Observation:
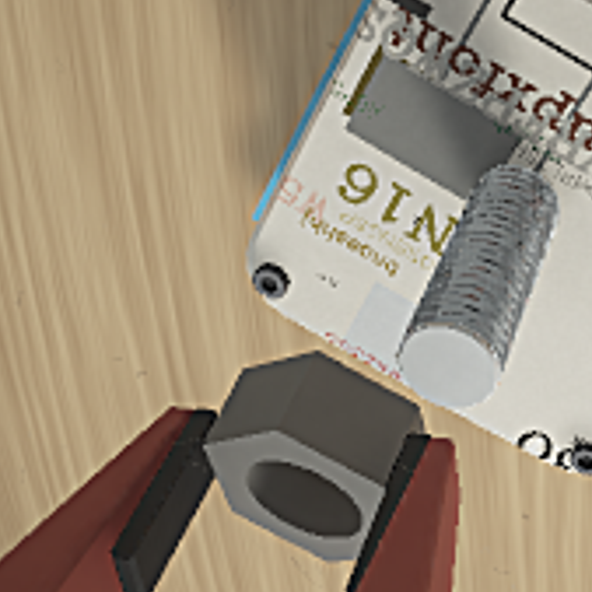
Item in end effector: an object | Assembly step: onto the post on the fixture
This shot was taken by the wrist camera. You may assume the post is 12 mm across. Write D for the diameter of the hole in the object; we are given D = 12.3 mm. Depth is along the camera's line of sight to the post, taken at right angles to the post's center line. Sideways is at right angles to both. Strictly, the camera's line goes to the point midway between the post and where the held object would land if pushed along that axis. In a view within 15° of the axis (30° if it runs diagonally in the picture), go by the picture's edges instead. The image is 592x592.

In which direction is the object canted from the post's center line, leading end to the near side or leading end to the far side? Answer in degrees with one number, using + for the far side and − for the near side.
-16
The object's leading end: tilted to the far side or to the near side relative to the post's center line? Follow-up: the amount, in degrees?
near side, 16°
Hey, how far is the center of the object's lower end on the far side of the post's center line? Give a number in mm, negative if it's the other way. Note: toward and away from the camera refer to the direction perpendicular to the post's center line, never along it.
-0.5
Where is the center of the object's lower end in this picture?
x=341, y=420
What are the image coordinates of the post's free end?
x=447, y=368
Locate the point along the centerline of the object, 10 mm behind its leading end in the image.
x=304, y=499
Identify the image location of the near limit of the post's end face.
x=465, y=331
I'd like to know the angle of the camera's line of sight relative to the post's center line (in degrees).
39°
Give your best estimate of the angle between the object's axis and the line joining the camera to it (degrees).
59°
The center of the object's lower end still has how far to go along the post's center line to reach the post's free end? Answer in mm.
15.4 mm
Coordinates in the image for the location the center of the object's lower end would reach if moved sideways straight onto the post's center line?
x=411, y=456
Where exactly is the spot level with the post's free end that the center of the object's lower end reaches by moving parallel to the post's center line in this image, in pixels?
x=383, y=334
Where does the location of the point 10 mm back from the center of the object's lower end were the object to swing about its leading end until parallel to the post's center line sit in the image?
x=310, y=483
